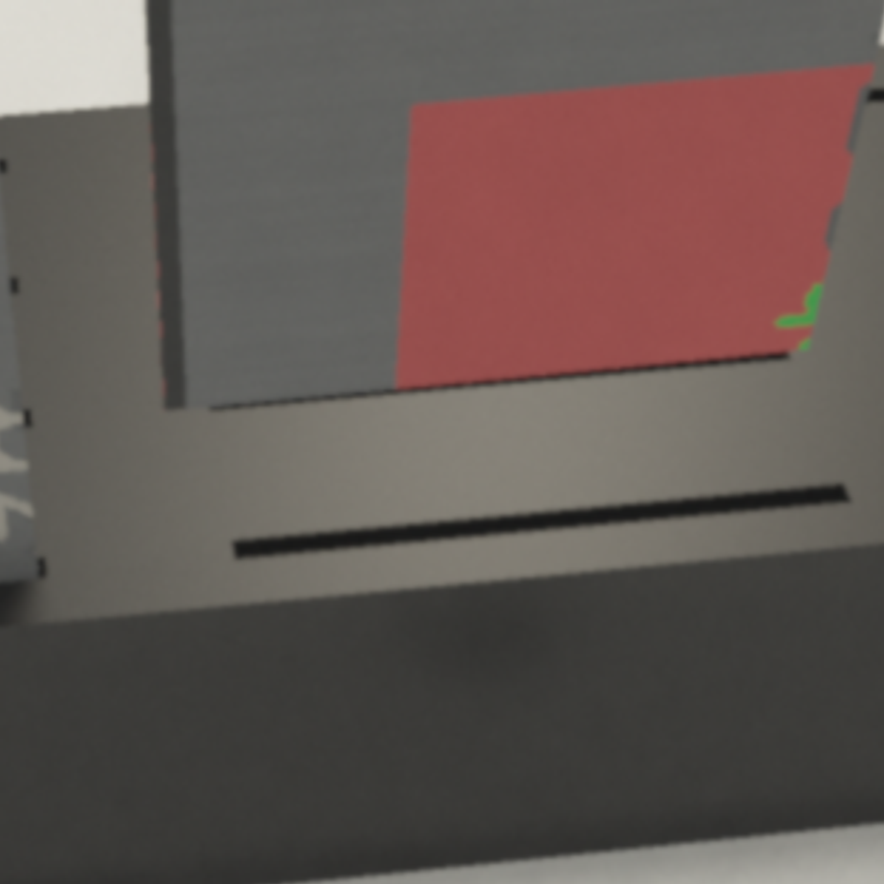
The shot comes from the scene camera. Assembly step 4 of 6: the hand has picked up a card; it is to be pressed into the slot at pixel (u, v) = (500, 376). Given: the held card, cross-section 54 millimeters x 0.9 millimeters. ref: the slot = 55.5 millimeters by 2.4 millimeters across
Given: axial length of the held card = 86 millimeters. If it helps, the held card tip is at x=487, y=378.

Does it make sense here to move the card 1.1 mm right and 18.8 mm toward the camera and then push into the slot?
No. That move goes the wrong way. Tilt the card's top 2° toward the camera, pivoting on its leading end. Shift the card 1.1 mm right and 18.8 mm away from the camera. Then push it straight in.
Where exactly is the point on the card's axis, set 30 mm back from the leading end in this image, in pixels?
x=517, y=60
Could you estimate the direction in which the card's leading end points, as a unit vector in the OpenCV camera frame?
[0.03, 0.66, 0.75]
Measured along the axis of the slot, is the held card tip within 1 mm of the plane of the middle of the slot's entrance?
No
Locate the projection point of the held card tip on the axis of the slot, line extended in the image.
x=518, y=234
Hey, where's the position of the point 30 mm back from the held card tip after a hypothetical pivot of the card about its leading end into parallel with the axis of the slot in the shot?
x=525, y=71
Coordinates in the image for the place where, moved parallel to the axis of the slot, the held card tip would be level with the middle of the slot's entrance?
x=469, y=518
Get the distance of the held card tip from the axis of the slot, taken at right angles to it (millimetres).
18.9 mm
